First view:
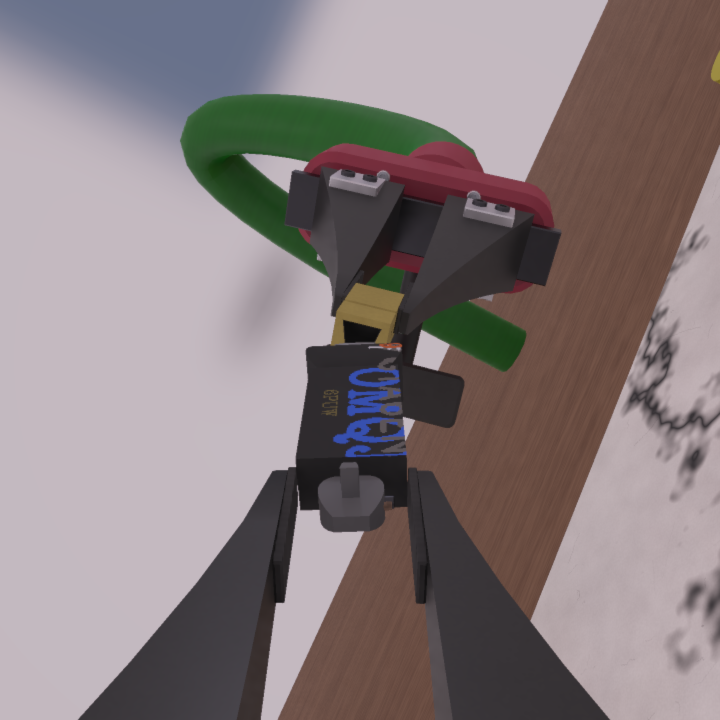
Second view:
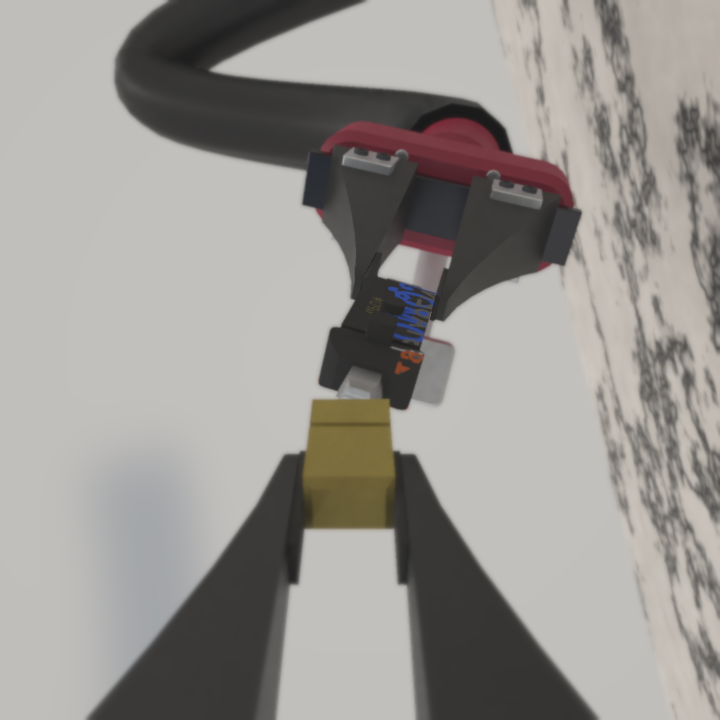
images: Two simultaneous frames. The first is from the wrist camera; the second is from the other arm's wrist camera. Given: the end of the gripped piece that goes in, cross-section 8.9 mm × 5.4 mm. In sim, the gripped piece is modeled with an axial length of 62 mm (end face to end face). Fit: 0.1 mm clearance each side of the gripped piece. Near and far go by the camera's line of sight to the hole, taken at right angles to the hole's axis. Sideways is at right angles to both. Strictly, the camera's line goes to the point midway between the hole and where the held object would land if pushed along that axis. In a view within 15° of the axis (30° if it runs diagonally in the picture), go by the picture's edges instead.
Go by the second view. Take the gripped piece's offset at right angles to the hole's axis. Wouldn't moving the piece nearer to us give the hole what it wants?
Yes

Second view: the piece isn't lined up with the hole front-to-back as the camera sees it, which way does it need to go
forward, toward the camera

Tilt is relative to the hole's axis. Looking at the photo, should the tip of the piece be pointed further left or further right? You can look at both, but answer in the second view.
It should be pointed further right.

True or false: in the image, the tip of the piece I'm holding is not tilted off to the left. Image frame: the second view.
False

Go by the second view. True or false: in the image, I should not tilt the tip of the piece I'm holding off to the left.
True

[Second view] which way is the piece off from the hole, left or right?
right

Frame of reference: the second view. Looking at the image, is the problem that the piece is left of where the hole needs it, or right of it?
It's right of it.

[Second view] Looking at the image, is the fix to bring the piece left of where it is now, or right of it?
The fix is to bring it left.
